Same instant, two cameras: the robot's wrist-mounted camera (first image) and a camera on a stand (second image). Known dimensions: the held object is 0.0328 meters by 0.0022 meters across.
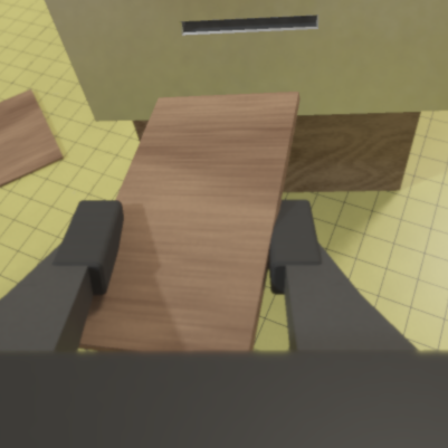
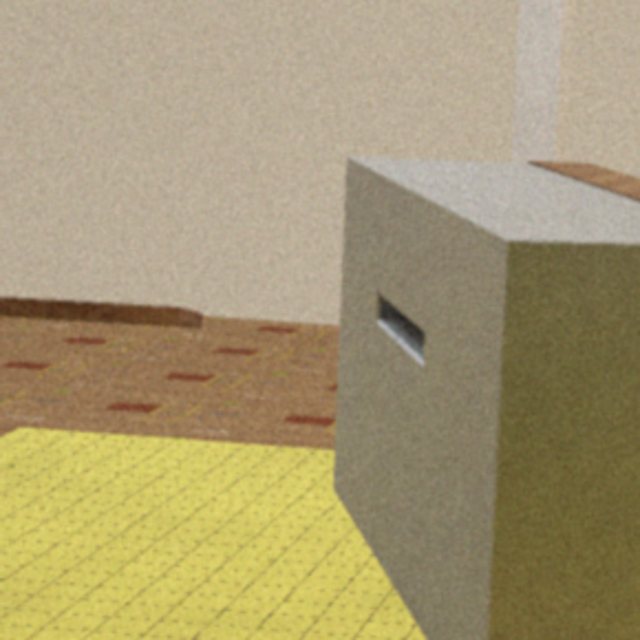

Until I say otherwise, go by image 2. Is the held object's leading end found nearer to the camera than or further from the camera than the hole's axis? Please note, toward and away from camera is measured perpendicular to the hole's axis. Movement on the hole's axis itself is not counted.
Further

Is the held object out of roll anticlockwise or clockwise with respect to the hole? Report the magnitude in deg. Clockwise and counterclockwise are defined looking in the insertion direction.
Anticlockwise, 10°

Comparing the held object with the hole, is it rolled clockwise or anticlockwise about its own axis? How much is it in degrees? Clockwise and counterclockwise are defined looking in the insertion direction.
Anticlockwise, 10°

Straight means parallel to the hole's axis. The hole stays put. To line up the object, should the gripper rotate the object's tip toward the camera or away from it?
Rotate the tip 9° away from the camera.

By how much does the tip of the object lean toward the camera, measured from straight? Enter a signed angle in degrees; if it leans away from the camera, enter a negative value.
9°

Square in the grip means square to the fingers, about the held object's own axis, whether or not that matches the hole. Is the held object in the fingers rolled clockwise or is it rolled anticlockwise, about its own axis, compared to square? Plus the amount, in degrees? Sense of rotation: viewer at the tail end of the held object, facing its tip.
Anticlockwise, 14°
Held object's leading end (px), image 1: [227, 97]
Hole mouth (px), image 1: [248, 25]
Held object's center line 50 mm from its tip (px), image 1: [162, 305]
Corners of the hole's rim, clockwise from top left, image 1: [181, 22], [317, 16], [316, 27], [183, 33]
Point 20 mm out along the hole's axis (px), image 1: [246, 79]
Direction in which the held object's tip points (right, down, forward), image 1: [0.20, -0.76, 0.62]
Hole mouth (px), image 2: [398, 326]
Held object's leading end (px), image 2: [192, 318]
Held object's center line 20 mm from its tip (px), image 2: [30, 308]
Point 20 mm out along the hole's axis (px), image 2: [241, 324]
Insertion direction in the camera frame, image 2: [0.95, 0.02, 0.32]
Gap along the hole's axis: 2.58 cm
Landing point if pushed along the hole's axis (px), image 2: [393, 320]
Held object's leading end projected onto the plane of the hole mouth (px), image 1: [231, 25]
